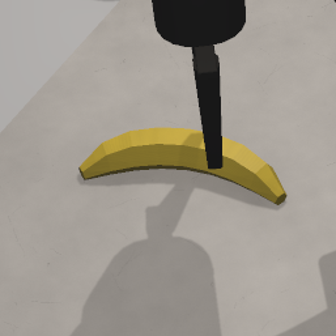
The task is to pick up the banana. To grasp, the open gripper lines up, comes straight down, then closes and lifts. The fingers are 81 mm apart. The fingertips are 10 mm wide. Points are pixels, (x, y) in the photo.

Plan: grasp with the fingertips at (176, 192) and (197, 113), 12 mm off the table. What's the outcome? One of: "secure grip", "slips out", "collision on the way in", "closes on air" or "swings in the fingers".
secure grip
